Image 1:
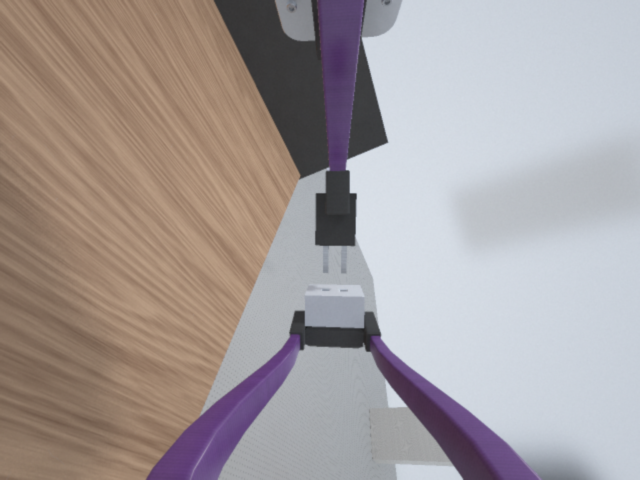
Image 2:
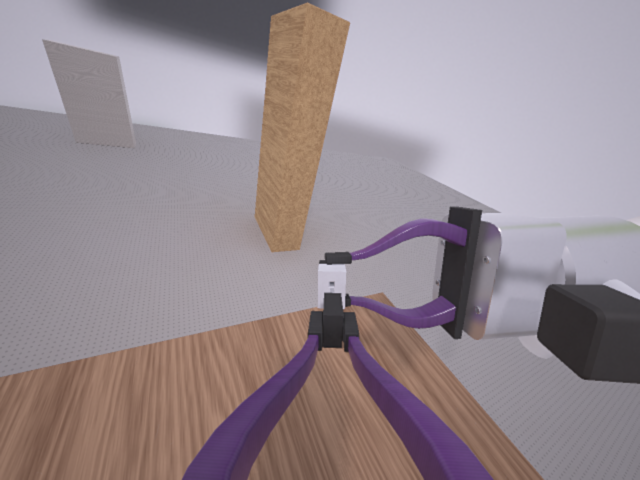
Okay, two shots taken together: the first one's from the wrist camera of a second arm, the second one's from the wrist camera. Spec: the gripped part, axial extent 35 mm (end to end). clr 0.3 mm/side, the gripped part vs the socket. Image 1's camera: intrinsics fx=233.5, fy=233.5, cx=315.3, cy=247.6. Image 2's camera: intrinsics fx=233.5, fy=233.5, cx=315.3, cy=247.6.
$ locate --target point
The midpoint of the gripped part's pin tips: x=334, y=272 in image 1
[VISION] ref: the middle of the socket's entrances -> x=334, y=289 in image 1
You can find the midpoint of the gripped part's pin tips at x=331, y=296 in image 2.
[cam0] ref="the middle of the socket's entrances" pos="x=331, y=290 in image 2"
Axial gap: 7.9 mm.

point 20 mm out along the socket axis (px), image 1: x=334, y=246
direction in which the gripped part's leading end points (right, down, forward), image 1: [-0.01, 0.99, 0.13]
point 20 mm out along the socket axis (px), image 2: x=332, y=306
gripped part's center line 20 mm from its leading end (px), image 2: x=332, y=314
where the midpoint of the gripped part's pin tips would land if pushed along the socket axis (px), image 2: x=331, y=290
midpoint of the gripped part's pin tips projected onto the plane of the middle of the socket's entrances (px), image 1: x=334, y=289
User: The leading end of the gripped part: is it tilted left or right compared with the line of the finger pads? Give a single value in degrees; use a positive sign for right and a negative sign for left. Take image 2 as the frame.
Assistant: 0
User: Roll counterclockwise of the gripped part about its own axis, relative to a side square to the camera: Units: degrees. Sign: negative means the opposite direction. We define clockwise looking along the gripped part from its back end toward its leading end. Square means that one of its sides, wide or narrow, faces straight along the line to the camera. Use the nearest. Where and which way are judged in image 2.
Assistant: -3
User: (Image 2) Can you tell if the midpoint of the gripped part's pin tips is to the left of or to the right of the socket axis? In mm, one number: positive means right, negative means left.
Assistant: 0.0
